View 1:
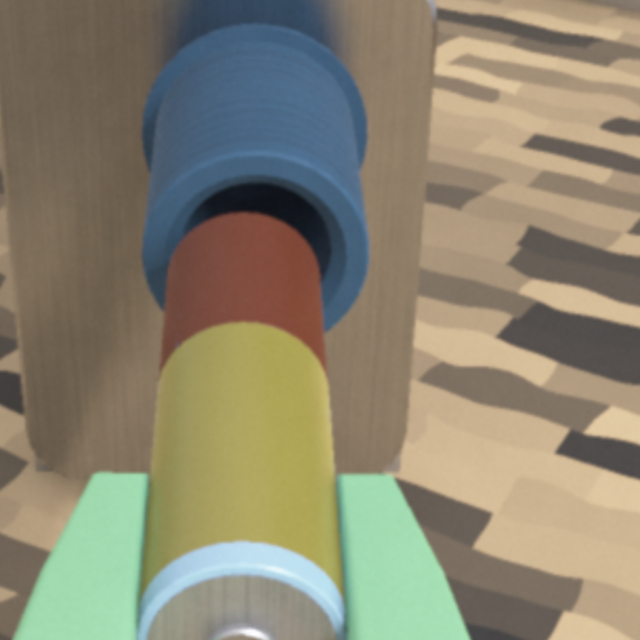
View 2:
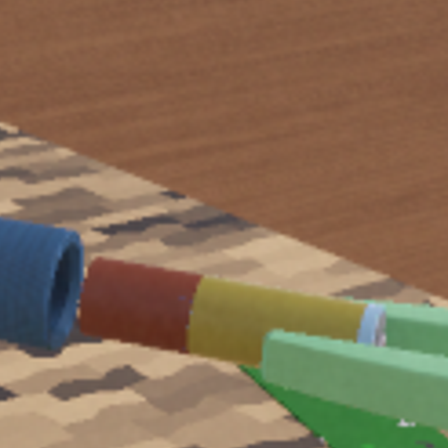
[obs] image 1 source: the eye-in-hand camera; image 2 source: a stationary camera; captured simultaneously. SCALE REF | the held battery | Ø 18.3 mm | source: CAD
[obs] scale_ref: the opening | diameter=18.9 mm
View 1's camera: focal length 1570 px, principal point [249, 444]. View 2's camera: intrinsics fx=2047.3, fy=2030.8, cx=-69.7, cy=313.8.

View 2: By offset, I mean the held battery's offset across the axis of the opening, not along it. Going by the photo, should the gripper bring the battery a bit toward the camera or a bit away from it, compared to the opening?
A bit away from the camera, 1.6 mm.
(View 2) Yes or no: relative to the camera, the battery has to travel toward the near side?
No
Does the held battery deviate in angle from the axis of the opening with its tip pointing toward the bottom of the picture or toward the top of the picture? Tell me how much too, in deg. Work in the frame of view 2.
0 degrees
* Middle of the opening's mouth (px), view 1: [255, 258]
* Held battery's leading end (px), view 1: [243, 280]
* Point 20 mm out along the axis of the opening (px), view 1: [256, 342]
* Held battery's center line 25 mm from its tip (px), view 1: [243, 394]
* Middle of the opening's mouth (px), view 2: [65, 290]
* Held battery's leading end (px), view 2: [90, 295]
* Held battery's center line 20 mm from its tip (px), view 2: [175, 311]
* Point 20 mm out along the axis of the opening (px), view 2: [149, 306]
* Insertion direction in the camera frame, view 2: [-0.93, -0.18, 0.33]
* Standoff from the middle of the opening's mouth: 6.4 mm
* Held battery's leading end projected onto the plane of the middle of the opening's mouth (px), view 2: [63, 290]
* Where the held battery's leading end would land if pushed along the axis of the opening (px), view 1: [243, 255]
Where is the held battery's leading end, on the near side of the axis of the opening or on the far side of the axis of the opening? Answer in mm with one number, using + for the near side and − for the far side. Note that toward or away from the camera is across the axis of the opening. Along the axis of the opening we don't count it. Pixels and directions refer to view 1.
+0.5
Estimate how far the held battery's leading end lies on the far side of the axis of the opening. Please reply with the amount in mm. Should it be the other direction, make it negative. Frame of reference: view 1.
-0.5
